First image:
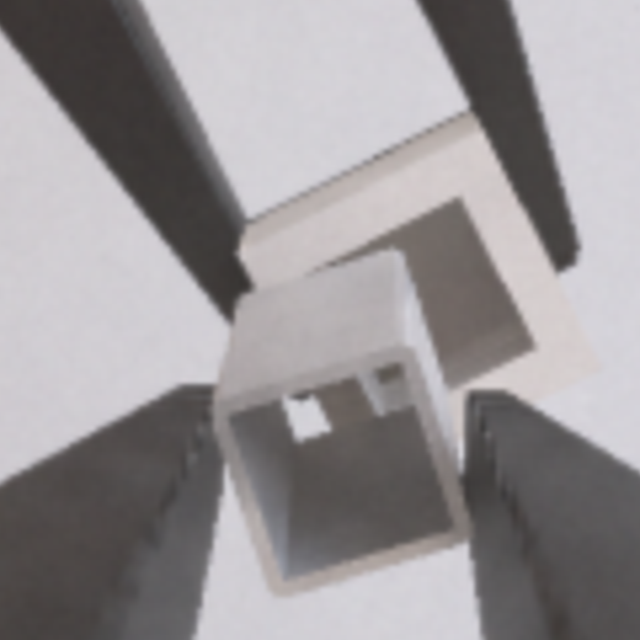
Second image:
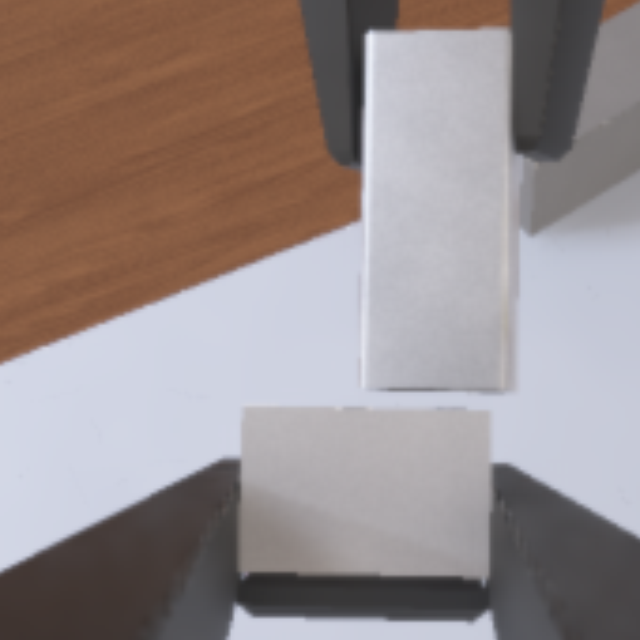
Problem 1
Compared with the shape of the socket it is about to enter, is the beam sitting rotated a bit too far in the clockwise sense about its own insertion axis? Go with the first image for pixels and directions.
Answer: Yes
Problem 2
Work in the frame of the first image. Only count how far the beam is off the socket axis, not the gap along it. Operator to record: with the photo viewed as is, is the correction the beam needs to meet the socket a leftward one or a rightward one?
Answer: Rightward
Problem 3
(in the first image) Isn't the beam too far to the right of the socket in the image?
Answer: No
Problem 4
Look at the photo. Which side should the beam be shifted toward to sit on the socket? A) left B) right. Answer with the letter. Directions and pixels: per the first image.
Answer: B
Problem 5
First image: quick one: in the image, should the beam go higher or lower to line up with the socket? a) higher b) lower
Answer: a
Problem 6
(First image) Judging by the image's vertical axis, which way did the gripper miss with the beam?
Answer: Down
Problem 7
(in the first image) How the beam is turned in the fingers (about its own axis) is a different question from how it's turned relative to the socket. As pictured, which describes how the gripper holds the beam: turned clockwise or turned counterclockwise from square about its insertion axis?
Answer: It's held turned counterclockwise from square.
